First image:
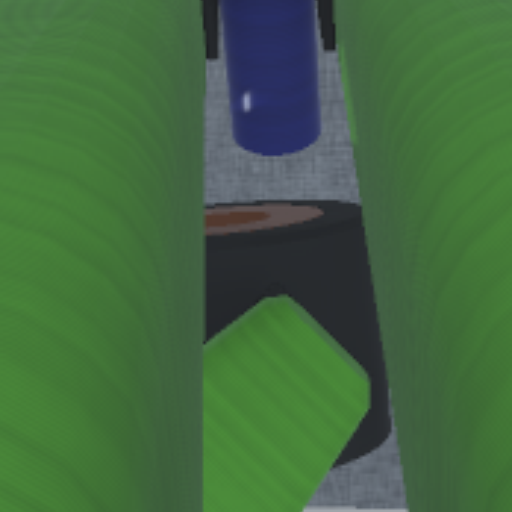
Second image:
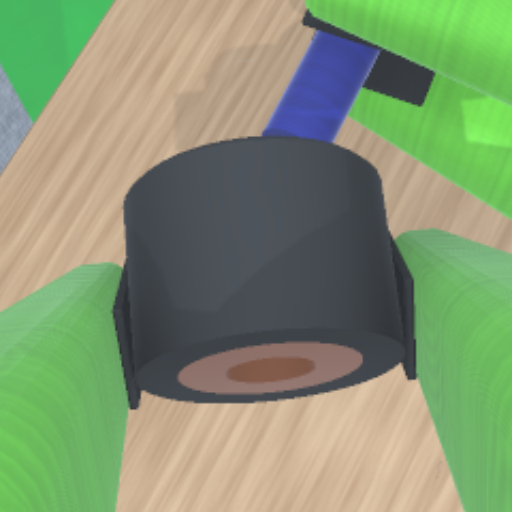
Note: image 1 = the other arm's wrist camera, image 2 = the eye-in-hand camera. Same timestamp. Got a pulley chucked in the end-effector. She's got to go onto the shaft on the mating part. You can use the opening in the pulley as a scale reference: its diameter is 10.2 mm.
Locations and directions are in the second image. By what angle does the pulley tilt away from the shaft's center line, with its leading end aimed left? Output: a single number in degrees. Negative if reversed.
31

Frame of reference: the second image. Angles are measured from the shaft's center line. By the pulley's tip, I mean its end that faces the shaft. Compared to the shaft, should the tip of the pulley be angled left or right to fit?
Right.

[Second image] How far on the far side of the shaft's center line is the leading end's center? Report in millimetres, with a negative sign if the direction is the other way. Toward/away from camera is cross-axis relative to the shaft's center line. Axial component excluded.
-6

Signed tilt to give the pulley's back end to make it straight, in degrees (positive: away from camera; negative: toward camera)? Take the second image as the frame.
+8°

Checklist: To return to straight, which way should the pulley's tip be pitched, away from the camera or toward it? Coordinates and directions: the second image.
The tip should be pitched 8° toward the camera.
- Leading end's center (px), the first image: (219, 219)
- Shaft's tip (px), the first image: (276, 128)
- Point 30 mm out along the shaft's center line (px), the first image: (294, 365)
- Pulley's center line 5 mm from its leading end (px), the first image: (223, 271)
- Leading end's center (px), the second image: (252, 196)
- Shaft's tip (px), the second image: (291, 149)
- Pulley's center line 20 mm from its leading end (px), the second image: (270, 362)
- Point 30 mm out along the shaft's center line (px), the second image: (180, 360)
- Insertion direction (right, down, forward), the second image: [0.43, -0.87, 0.22]
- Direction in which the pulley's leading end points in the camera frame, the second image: [-0.10, -0.96, 0.25]
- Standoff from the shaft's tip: 10 mm
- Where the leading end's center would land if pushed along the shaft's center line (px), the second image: (290, 124)
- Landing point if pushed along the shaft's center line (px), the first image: (210, 133)
